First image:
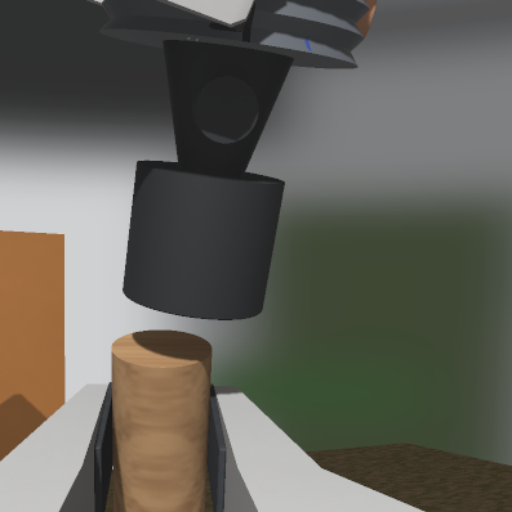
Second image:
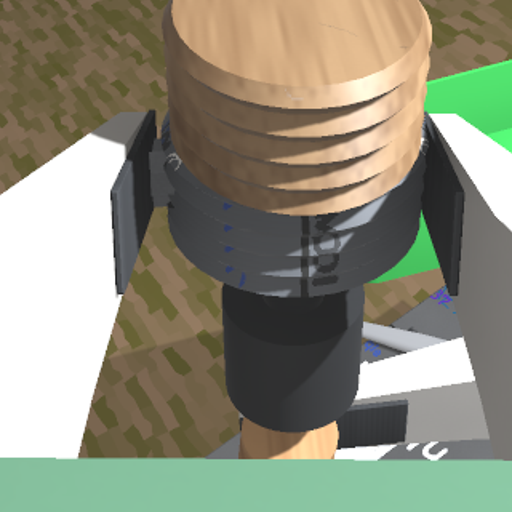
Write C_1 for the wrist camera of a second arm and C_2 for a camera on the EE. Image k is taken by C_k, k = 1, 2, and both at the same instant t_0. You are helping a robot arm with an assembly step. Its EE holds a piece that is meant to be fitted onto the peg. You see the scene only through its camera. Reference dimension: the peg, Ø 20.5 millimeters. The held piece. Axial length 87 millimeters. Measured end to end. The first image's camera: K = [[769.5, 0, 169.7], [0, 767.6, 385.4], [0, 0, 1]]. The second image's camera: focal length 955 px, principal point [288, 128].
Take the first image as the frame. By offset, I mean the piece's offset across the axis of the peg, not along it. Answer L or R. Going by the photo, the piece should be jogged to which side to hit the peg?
L
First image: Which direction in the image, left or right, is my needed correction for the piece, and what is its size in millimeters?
Left, 5.9 mm
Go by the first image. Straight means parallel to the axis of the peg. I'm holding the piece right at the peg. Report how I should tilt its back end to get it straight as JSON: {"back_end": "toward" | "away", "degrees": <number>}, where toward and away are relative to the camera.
{"back_end": "toward", "degrees": 5}
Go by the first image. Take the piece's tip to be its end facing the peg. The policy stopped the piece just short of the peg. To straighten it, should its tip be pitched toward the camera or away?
Its tip should be pitched away from the camera.
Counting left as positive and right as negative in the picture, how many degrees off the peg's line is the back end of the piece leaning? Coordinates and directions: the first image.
-6°
